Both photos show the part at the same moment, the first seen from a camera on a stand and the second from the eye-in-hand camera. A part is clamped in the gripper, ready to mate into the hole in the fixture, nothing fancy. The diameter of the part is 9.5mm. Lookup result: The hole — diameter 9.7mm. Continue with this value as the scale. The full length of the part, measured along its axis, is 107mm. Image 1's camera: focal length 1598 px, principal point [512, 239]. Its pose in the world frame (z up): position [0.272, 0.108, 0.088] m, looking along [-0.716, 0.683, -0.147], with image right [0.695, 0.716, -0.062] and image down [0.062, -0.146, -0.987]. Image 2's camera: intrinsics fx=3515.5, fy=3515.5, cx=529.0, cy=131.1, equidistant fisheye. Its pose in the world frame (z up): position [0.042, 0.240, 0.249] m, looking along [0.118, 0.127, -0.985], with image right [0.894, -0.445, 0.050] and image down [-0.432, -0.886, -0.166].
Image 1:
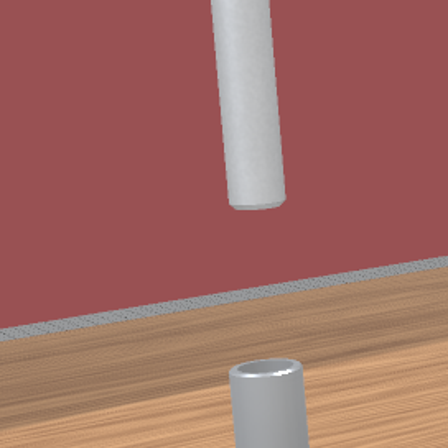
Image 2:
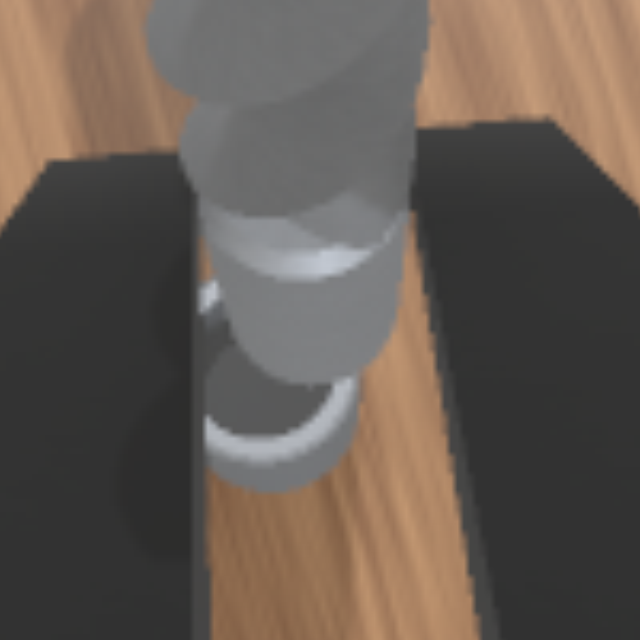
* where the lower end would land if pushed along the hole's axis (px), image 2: [317, 354]
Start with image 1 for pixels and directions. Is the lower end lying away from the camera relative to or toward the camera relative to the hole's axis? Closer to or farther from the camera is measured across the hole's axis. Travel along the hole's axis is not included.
toward
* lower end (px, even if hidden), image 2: [312, 301]
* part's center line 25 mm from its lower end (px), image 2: [307, 239]
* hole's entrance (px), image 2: [260, 362]
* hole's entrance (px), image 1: [265, 366]
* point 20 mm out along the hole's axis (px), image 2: [251, 327]
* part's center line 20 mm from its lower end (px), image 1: [247, 88]
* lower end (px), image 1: [257, 206]
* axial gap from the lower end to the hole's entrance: 28.2 mm
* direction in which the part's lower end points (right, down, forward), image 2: [-0.05, 0.17, 0.98]
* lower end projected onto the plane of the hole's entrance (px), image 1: [272, 370]
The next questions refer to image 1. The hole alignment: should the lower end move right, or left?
left
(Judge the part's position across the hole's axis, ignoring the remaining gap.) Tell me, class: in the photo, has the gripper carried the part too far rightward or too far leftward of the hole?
It has carried it too far rightward.
